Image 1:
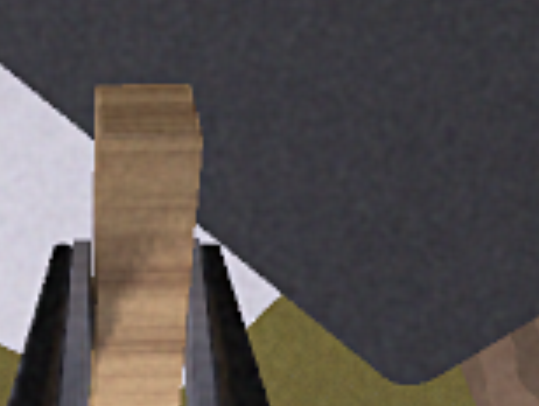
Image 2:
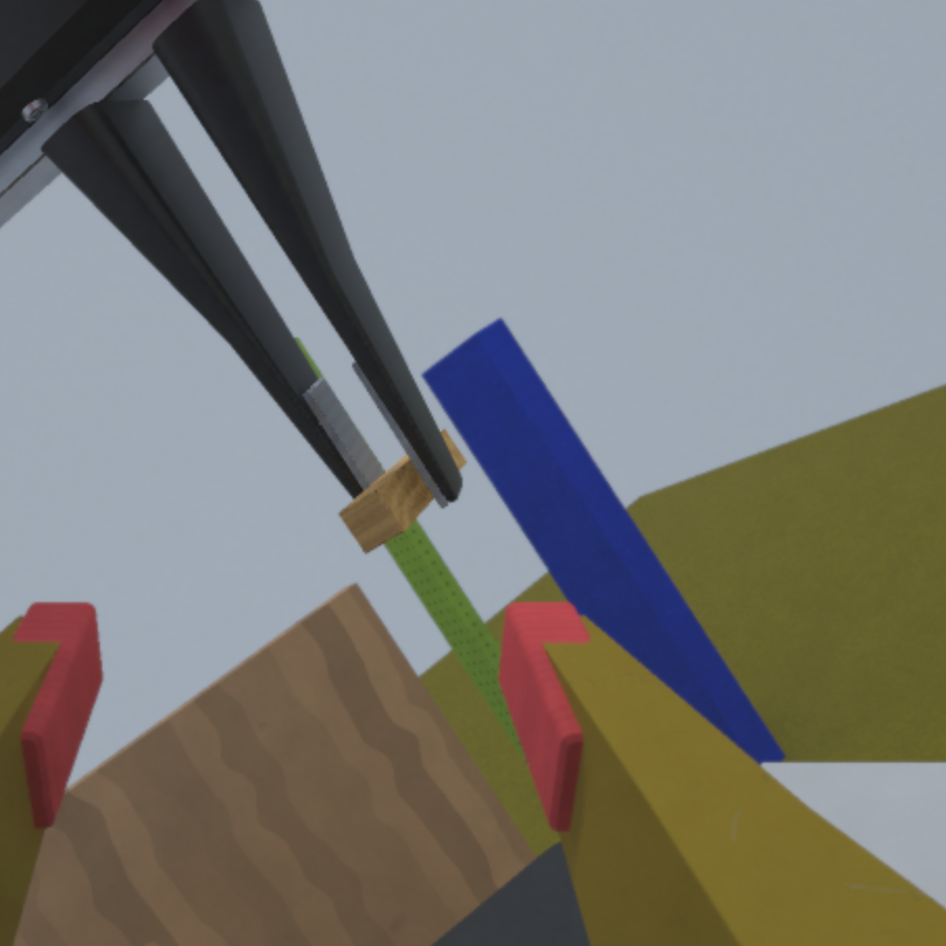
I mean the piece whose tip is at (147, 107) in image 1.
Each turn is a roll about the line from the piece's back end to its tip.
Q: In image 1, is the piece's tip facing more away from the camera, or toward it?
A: Toward
